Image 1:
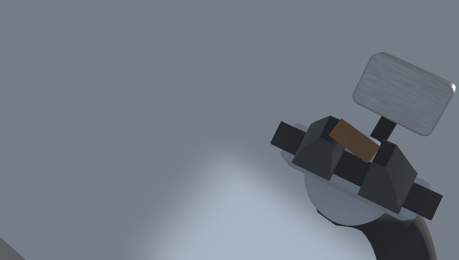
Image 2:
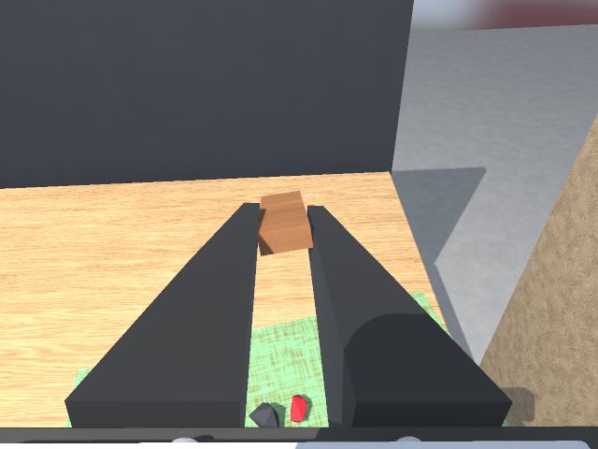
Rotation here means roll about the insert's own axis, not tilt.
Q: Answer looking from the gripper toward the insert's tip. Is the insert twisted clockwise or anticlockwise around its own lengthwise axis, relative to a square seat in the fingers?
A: anticlockwise
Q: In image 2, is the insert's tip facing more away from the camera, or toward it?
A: away
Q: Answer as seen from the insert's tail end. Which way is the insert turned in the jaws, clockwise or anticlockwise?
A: anticlockwise
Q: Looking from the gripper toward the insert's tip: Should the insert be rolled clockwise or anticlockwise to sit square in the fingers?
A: clockwise
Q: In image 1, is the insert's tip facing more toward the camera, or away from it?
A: toward
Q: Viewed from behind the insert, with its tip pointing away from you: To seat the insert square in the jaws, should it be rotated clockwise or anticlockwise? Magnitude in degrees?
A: 12.3° clockwise
